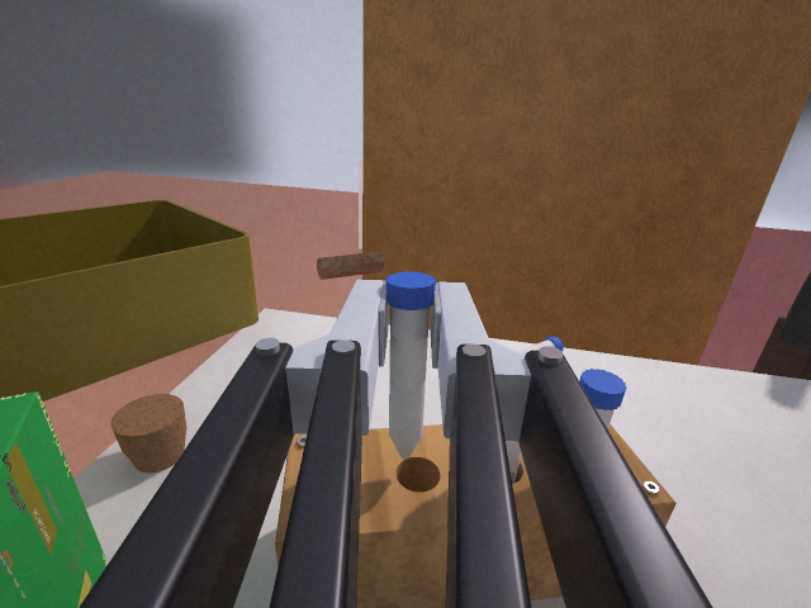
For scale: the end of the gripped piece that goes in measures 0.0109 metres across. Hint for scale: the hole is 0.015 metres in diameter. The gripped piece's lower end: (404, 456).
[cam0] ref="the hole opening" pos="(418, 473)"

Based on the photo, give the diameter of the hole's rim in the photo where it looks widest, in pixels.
44 px
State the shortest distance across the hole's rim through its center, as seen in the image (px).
35 px
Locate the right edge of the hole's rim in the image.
(440, 475)
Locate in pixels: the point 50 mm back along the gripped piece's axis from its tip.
(409, 319)
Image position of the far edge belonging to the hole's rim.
(418, 457)
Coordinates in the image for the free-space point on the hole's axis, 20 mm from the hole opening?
(421, 427)
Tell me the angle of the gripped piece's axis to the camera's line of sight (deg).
48°
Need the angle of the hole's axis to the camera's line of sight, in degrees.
43°
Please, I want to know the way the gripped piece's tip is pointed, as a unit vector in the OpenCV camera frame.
[-0.03, 0.92, 0.38]
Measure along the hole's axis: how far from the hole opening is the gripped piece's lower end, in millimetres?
7 mm
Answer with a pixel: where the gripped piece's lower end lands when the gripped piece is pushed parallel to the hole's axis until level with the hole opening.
(404, 471)
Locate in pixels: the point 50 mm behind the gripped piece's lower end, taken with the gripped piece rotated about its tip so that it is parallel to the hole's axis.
(413, 323)
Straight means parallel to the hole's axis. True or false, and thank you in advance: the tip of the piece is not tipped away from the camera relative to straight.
True
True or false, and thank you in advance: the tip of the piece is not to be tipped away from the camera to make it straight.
False
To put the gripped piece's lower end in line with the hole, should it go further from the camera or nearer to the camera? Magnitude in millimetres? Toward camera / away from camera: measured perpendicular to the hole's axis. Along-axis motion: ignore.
0 mm
